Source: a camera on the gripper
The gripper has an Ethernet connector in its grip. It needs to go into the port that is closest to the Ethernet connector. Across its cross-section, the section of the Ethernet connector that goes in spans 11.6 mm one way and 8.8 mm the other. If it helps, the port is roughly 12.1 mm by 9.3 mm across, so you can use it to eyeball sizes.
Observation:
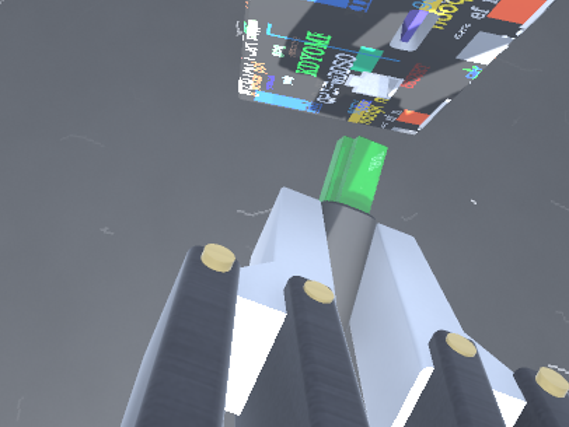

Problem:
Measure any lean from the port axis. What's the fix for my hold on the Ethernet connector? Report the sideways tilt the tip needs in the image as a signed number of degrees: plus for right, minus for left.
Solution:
-7°
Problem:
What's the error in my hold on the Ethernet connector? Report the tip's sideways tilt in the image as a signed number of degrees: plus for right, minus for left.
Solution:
7°
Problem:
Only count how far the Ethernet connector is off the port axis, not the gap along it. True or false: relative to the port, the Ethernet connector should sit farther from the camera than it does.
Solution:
False
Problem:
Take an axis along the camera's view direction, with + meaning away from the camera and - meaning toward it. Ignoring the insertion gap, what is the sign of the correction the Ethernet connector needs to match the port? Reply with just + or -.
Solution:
-
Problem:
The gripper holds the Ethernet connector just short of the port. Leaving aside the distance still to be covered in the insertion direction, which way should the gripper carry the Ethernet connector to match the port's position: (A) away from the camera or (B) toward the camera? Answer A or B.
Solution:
B
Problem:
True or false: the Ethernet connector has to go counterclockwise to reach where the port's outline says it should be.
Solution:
True.
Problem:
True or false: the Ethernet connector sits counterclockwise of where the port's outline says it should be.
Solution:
False.
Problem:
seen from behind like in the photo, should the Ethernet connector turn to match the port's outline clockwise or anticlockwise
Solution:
anticlockwise
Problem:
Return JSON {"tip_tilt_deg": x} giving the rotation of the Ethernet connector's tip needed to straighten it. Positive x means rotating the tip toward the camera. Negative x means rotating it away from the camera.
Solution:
{"tip_tilt_deg": 3}
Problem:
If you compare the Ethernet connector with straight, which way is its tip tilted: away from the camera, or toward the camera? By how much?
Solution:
Away from the camera, 3 degrees
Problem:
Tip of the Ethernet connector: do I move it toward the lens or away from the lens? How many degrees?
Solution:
Toward the lens, 3°
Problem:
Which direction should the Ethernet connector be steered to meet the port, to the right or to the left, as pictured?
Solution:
It should be steered to the right.
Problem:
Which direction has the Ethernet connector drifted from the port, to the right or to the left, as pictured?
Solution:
It has drifted to the left.
